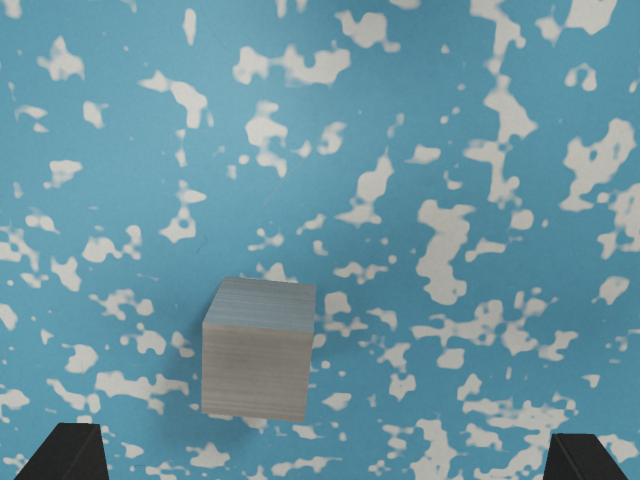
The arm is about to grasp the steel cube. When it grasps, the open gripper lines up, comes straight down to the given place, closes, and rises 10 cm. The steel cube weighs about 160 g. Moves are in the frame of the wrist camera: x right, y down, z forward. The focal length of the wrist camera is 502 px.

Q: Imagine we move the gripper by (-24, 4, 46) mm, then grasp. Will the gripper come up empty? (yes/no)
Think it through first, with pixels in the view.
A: Open fingertips: (92, 405) and (389, 411)
Their height above the table: 18 mm
Way in: clear.
The fingers overlap it by 9 mm from their tips.
Width at the pads: 27 mm
Once gripped, the pads press on it about 5° from head-on.
Weight: about 160 g
Center of mass: (262, 345), 12 mm horizontally from the middle of where it's gripped
The pads can hold that.
Answer: no
